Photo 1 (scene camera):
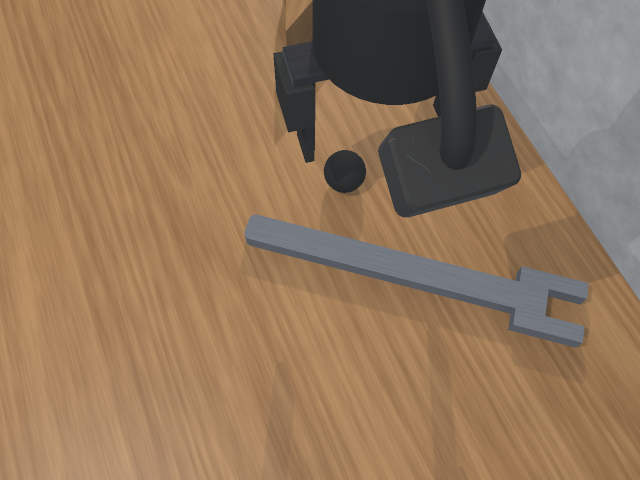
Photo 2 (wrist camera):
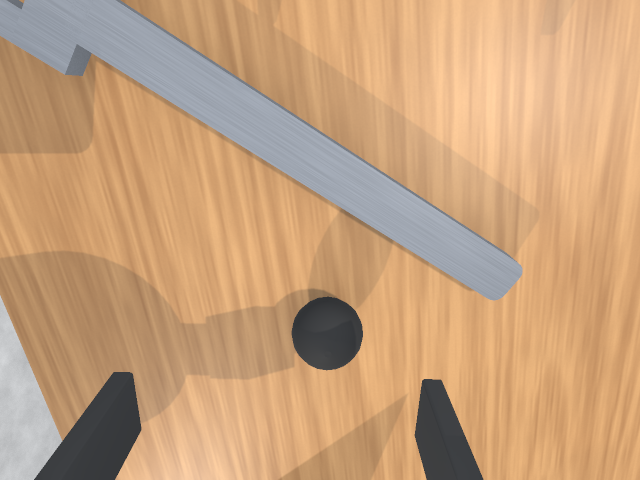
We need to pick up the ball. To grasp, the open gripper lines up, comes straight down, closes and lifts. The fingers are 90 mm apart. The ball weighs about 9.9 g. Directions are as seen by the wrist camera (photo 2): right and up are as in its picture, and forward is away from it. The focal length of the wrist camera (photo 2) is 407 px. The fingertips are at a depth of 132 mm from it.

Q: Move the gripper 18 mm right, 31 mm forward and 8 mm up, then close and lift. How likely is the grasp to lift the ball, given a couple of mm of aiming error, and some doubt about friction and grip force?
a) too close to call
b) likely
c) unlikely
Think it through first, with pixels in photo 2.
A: Open fingertips: [219, 349] and [444, 354]
Their height above the table: 34 mm
Way in: clear.
Between the pads: nothing. They close 3 mm short of it.
Answer: c

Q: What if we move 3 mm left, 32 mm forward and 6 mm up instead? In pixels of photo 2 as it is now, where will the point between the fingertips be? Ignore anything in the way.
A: [280, 356]

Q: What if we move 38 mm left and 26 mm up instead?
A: [160, 324]
